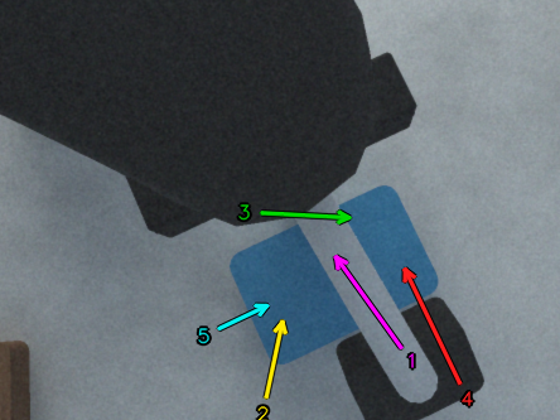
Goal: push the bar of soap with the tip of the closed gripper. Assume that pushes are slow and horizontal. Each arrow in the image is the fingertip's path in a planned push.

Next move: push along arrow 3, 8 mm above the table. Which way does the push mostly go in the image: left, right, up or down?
right

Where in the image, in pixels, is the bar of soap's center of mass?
(334, 274)

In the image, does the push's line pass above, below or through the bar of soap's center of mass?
Above it

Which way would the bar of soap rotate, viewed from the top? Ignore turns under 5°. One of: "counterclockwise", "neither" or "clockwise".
clockwise
